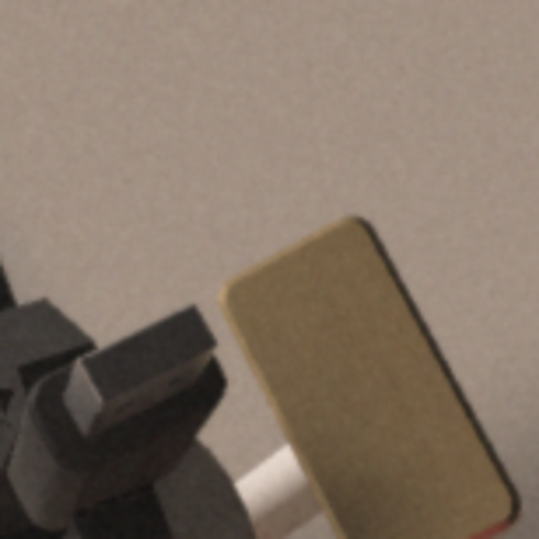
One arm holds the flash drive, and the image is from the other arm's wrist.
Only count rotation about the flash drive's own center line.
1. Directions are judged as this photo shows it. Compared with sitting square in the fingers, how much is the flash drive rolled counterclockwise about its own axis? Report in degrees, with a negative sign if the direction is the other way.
8.3

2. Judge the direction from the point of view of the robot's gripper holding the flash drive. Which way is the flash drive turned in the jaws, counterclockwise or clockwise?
clockwise
